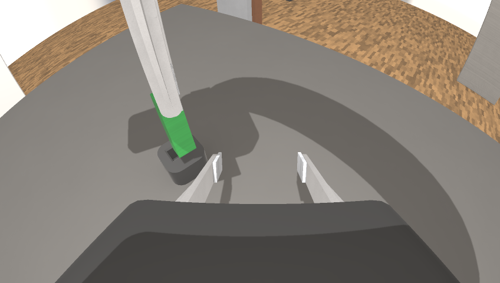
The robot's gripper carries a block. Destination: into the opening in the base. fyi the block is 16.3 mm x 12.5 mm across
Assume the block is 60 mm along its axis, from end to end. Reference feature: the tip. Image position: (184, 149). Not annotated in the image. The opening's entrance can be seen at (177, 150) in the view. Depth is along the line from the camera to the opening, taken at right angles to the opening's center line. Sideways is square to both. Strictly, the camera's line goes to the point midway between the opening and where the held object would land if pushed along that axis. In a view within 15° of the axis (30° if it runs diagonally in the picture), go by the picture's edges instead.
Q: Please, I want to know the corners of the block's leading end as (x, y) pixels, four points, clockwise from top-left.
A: (174, 149), (189, 140), (195, 148), (180, 157)

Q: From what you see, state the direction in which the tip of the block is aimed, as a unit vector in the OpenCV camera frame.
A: [0.07, 0.66, 0.75]

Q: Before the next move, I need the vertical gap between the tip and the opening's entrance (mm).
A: 11.6

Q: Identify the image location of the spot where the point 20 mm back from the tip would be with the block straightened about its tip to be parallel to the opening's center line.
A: (179, 133)

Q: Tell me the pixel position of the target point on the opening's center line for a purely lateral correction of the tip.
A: (174, 141)

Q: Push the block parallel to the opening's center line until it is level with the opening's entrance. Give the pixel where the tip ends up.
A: (188, 157)

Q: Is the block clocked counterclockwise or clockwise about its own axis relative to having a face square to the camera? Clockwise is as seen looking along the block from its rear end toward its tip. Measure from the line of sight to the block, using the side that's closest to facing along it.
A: counterclockwise

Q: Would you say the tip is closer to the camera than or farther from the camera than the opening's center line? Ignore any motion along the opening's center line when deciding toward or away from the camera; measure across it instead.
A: closer

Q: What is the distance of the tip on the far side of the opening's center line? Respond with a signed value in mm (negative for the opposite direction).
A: -12.1

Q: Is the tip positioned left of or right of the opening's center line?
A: right

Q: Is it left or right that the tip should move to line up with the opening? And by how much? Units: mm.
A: 6.2 mm left

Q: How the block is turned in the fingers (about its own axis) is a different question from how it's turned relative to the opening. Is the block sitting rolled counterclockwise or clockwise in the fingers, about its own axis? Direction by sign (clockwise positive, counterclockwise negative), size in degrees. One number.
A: -19

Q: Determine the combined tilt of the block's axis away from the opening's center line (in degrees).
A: 3
